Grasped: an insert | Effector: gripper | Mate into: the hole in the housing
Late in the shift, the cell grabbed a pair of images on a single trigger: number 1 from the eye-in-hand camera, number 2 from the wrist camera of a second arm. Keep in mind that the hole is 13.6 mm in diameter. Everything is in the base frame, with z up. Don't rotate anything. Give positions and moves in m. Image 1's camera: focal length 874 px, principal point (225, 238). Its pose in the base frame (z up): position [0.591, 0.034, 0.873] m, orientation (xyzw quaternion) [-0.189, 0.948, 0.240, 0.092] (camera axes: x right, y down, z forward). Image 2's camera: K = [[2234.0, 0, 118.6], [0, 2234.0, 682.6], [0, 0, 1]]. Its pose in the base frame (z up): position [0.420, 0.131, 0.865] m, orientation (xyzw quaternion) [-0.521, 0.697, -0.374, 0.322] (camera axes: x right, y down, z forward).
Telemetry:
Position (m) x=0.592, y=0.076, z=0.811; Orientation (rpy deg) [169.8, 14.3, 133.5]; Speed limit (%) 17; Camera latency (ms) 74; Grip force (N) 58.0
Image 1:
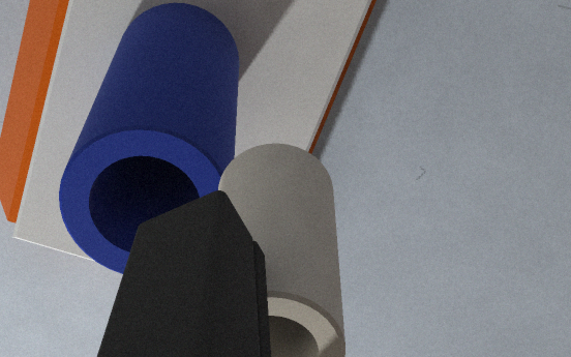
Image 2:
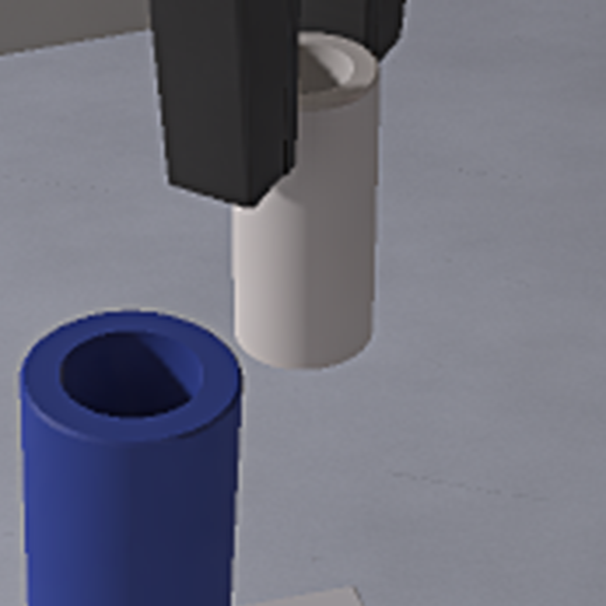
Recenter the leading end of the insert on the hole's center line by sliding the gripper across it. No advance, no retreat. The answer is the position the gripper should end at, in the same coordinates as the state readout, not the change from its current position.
x=0.604, y=0.088, z=0.814
